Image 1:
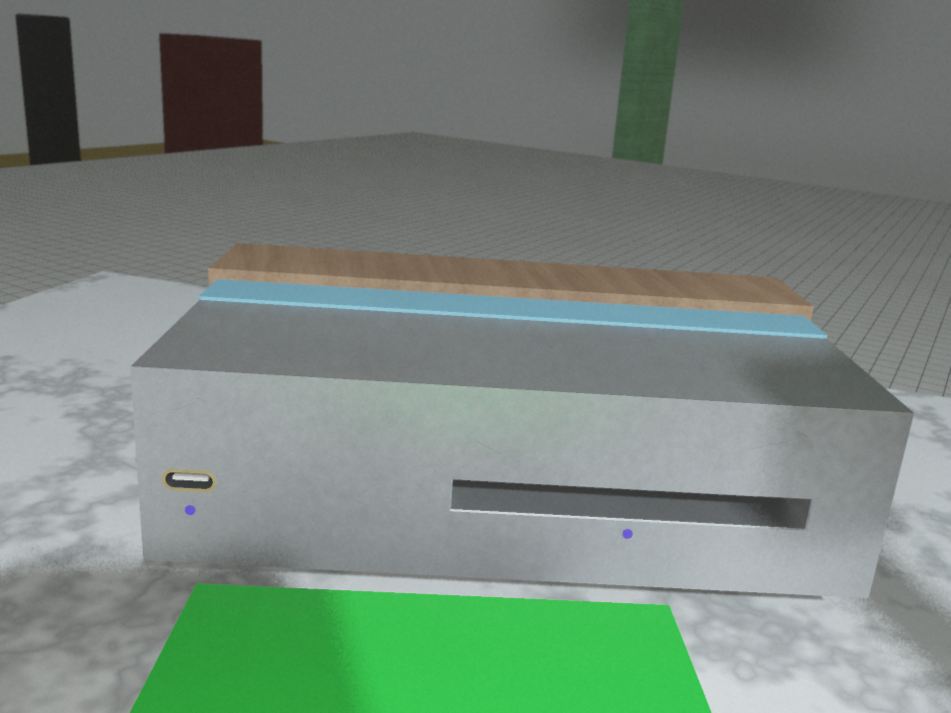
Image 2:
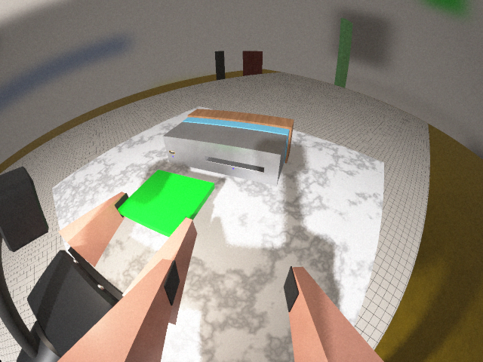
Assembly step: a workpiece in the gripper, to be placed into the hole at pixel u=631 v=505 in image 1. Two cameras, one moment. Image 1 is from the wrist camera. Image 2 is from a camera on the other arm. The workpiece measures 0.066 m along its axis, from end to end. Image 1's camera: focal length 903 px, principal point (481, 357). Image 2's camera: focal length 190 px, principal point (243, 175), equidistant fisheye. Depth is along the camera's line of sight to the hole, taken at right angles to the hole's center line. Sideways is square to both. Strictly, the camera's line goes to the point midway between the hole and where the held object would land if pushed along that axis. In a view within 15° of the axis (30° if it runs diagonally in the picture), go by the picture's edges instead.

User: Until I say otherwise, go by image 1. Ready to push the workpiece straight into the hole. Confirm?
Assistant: Not yet. Shift the workpiece 35.4 mm to the right and 10.8 mm away from the viewer. Then guide it straight in.
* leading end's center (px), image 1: (434, 611)
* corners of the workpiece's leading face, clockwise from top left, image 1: (196, 582), (668, 604), (663, 639), (197, 618)
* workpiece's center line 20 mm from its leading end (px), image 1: (430, 700)
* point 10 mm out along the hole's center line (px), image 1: (640, 531)
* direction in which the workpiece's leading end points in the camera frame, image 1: [-0.02, -0.30, 0.95]
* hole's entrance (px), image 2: (233, 163)
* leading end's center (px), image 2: (184, 178)
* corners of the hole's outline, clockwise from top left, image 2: (205, 156), (264, 167), (263, 172), (205, 160)
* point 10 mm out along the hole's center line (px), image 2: (229, 169)
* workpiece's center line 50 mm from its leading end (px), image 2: (154, 211)
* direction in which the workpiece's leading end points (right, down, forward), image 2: [0.32, -0.57, 0.76]
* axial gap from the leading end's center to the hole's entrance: 42.0 mm
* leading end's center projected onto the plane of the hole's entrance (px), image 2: (203, 156)
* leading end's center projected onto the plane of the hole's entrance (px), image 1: (443, 480)
